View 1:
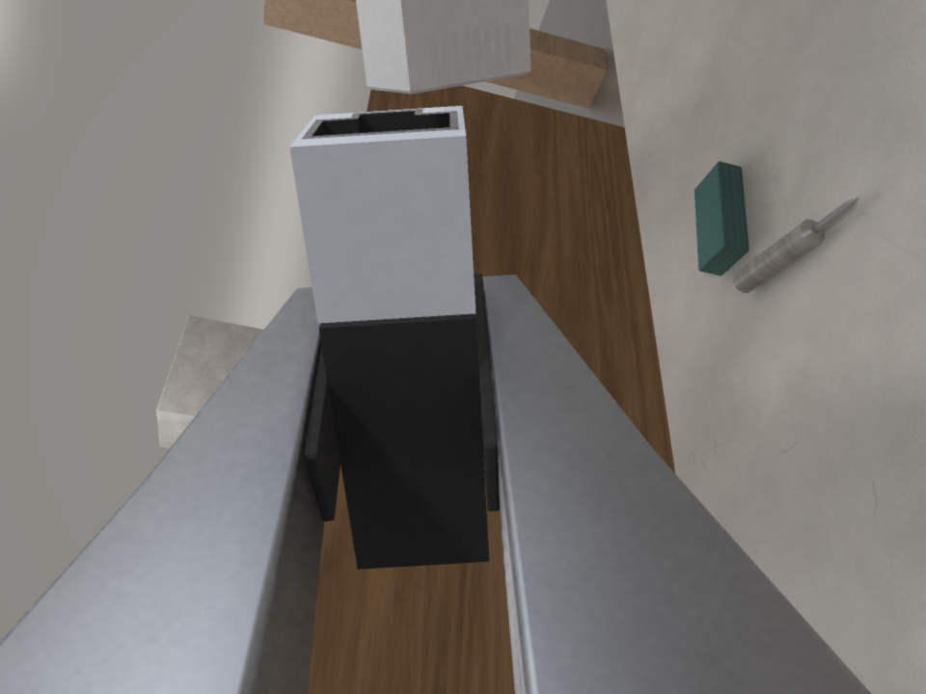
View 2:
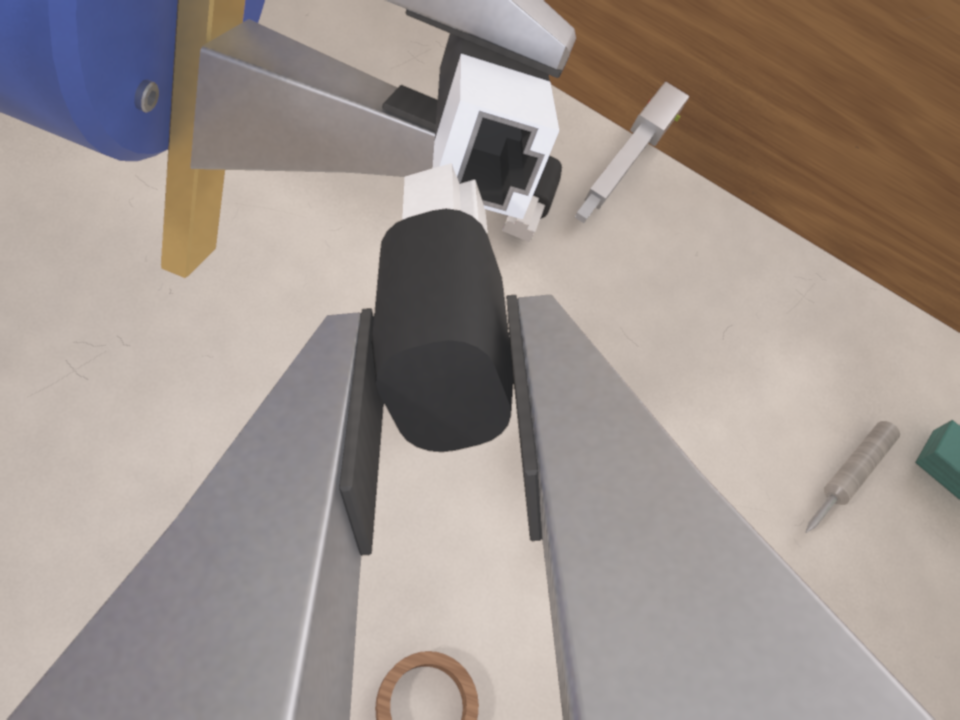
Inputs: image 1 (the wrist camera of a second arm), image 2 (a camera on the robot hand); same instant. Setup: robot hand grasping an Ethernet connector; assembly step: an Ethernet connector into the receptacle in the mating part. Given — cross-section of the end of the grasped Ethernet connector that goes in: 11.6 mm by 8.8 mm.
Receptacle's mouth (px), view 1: (383, 124)
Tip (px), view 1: (449, 81)
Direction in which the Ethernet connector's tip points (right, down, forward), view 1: [0.08, 0.90, 0.43]
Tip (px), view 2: (441, 205)
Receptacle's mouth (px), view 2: (493, 163)
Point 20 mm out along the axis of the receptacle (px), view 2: (497, 244)
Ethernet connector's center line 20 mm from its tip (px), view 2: (443, 291)
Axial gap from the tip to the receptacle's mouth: 0.4 cm
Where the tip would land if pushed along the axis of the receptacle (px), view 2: (442, 190)
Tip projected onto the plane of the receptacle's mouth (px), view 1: (453, 132)
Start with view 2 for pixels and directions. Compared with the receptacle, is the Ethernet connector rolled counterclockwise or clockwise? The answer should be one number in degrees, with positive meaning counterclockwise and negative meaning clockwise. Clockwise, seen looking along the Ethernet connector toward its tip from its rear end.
34
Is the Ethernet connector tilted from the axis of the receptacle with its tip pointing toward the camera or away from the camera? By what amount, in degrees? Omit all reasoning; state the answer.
1 degree away
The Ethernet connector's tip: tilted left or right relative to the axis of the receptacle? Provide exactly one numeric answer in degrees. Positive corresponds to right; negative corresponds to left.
-2
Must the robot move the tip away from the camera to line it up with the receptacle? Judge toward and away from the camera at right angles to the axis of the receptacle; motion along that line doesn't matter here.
No
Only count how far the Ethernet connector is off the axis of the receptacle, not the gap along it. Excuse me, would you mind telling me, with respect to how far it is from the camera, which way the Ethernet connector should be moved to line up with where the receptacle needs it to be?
Nearer the camera
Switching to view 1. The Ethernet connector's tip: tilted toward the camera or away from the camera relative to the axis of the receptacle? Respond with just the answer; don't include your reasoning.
Toward
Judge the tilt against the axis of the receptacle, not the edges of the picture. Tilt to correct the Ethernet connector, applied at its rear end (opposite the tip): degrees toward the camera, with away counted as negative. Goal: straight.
2°
